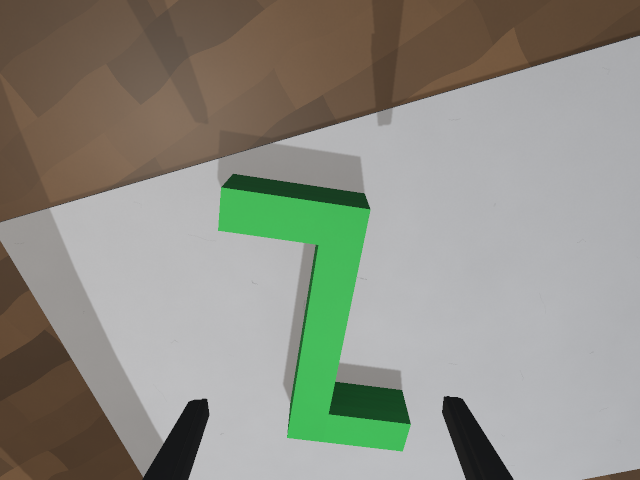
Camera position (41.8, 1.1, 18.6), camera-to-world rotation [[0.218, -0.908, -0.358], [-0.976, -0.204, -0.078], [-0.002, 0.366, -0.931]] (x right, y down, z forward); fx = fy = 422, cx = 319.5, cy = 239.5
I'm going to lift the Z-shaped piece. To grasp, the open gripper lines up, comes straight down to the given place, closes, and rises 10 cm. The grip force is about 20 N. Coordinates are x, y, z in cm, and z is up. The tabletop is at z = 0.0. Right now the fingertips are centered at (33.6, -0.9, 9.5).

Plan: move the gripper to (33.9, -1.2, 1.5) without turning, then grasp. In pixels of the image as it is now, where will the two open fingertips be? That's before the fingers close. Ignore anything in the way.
(260, 271) and (403, 269)

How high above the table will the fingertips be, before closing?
1.5 cm

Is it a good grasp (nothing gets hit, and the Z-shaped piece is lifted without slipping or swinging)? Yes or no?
Yes

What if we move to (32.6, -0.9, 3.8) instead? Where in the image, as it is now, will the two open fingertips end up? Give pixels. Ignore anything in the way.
(240, 322) and (397, 321)

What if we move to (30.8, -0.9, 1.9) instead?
(241, 334) and (379, 332)

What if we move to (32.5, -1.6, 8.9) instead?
(233, 424) and (448, 421)

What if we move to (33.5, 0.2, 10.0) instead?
(162, 417) and (407, 415)
